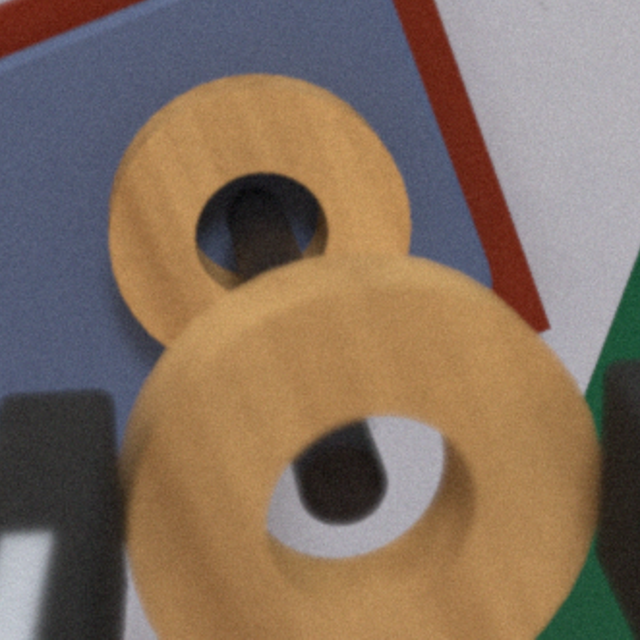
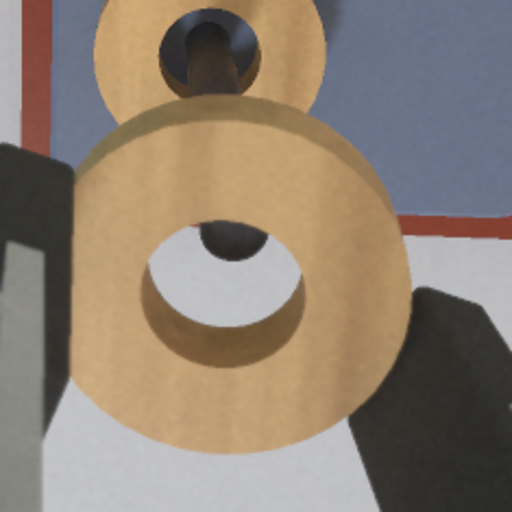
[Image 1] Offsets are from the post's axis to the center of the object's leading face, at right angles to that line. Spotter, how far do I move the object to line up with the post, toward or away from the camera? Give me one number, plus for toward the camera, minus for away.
-2.1 mm

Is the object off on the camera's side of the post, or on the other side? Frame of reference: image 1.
the camera's side

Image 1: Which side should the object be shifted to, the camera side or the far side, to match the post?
The far side, 2.1 mm.

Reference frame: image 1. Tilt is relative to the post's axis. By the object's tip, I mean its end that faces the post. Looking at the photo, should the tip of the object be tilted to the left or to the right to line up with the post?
To the right.
